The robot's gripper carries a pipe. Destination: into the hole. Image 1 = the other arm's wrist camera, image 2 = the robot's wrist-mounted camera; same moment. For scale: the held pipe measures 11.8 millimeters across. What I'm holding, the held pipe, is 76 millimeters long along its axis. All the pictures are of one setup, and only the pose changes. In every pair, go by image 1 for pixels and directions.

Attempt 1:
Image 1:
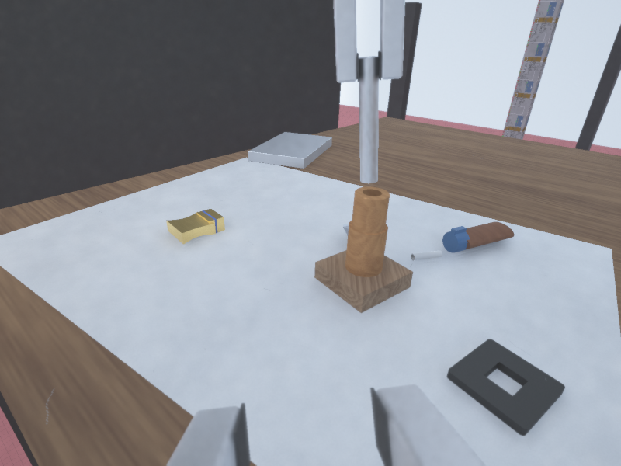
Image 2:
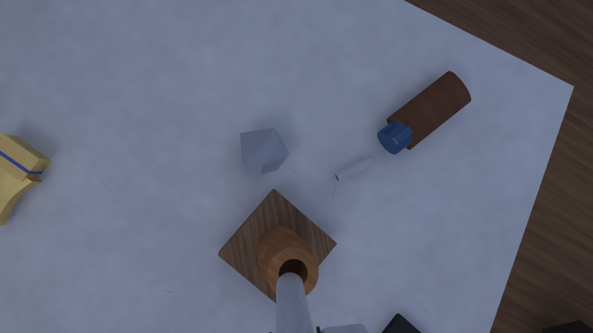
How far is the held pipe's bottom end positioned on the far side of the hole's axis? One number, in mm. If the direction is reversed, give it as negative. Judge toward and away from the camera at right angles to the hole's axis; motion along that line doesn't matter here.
-3

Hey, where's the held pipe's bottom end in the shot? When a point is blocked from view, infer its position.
[369, 180]

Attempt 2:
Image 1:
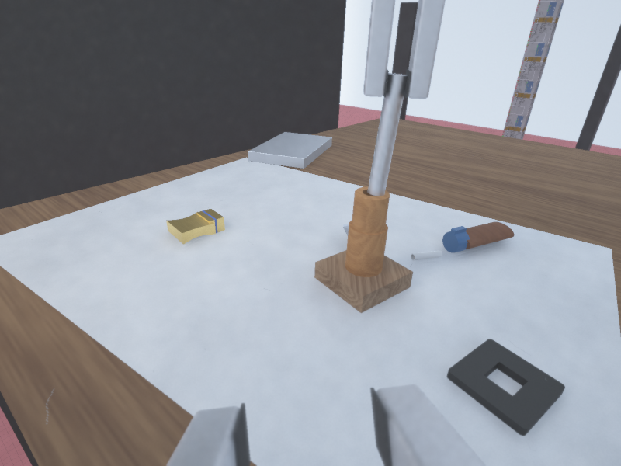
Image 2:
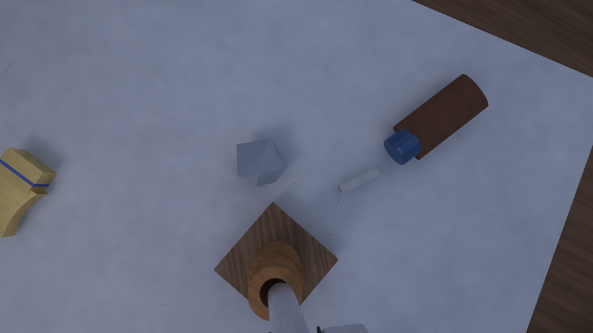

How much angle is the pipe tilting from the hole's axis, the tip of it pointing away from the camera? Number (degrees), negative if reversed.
-2

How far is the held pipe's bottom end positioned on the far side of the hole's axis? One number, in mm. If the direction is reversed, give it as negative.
-1

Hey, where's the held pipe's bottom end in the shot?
[375, 192]

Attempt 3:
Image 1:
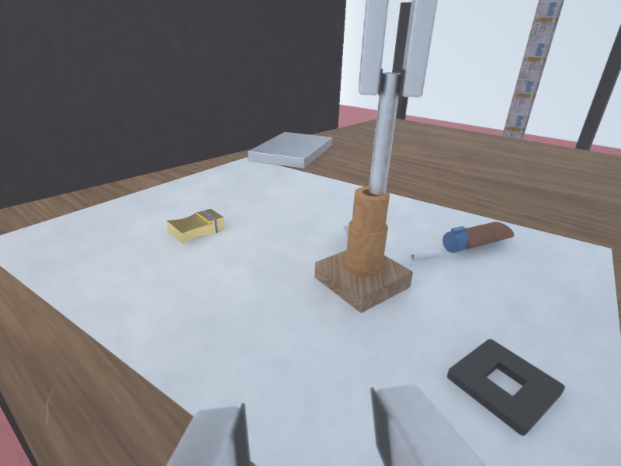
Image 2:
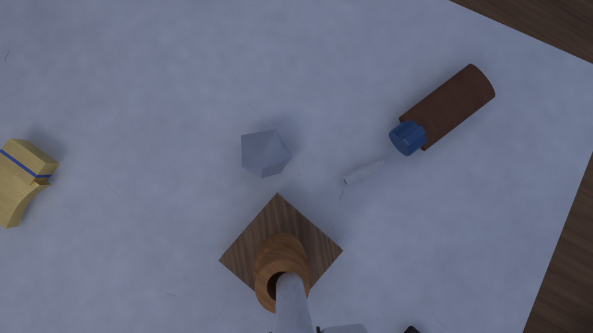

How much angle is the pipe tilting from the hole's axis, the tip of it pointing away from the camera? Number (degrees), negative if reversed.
0

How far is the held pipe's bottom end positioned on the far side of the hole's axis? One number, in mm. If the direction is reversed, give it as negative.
1

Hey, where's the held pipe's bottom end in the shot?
[377, 191]

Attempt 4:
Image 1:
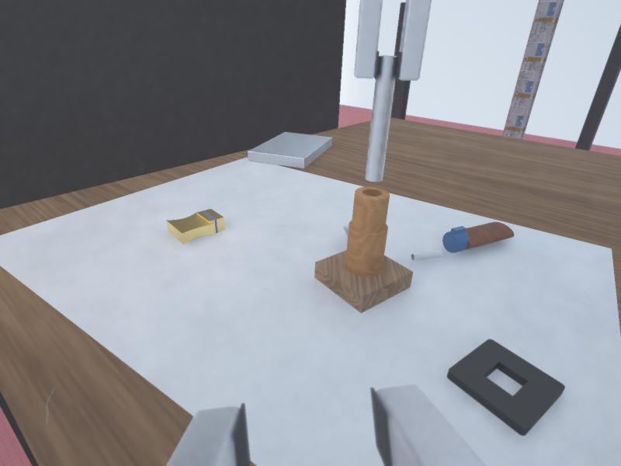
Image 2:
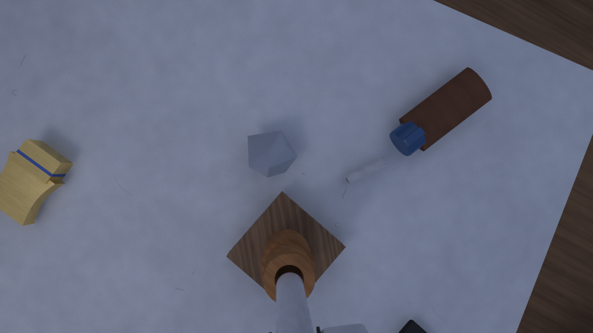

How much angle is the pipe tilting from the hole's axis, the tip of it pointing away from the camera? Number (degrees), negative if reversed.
0

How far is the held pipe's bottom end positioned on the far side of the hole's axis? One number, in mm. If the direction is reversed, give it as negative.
0

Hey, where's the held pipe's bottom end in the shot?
[373, 178]

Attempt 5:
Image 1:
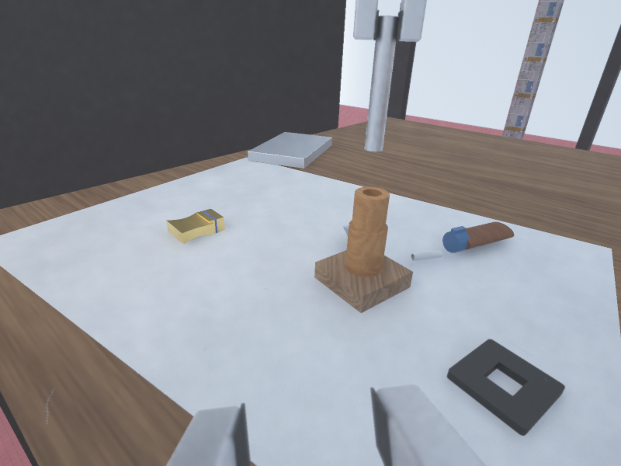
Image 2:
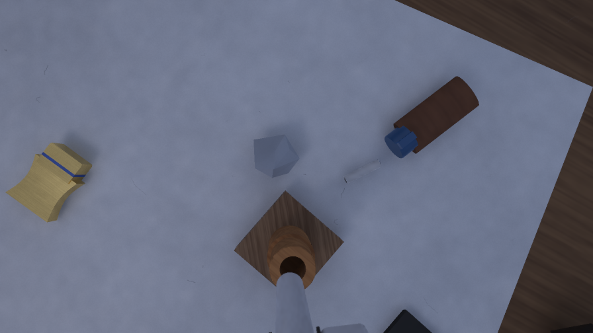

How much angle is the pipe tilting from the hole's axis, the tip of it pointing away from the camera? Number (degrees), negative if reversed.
0

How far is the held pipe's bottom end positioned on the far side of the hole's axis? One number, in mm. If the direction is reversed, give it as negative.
1

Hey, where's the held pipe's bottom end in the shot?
[373, 149]
